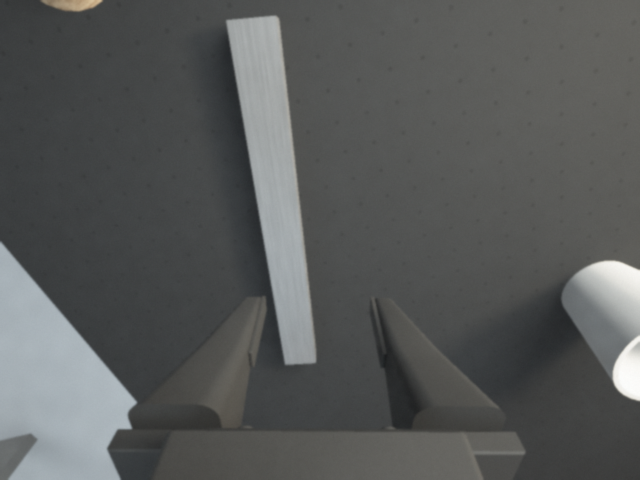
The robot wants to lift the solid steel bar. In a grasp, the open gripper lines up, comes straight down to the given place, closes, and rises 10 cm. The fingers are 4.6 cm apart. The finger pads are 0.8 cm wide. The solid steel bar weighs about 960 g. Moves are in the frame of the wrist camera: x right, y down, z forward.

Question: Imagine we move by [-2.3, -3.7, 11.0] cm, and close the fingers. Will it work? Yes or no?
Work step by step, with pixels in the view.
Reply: Open fingertips: [258, 227] and [318, 228]
Their height above the table: 0.7 cm
Way in: clear.
The fingers overlap it by 1.0 cm from their tips.
Width at the pads: 2.8 cm
Once gripped, the pads press on it about 5° from head-on.
Weight: about 960 g
Center of mass: [282, 228], 0.1 cm horizontally from the middle of where it's gripped
The pads can hold that.
Answer: Yes

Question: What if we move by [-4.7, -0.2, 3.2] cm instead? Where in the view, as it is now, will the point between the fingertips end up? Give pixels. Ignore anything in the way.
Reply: [231, 289]

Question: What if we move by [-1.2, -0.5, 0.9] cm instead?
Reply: [291, 289]

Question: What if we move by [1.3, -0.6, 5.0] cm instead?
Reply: [340, 278]

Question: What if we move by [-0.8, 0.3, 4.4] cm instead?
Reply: [304, 293]

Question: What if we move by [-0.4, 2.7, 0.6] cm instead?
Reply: [309, 359]

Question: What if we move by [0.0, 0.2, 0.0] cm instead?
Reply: [318, 307]

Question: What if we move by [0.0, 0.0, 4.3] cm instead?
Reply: [318, 289]

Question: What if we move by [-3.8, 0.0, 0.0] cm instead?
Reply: [231, 303]
